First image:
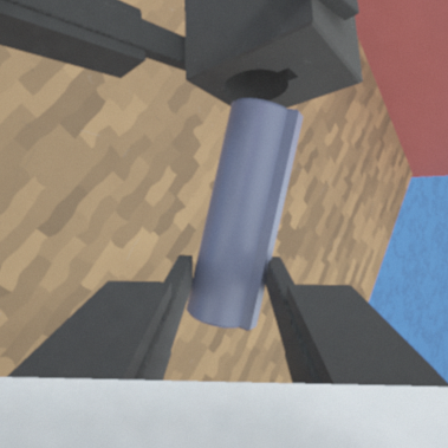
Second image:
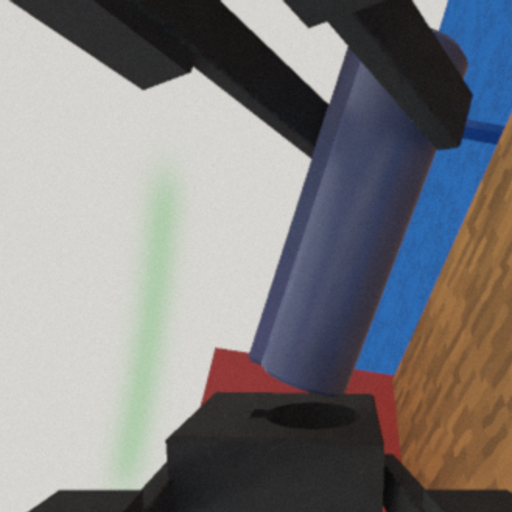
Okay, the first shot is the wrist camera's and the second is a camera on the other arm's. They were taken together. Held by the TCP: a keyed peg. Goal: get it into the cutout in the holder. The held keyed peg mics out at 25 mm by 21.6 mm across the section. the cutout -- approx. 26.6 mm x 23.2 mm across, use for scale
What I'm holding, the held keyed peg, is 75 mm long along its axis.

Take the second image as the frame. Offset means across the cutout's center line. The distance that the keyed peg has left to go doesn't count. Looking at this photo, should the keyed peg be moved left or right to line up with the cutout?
It should be moved right.

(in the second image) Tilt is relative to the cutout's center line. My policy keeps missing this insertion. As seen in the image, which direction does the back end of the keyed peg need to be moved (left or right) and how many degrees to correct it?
Left, 19 degrees
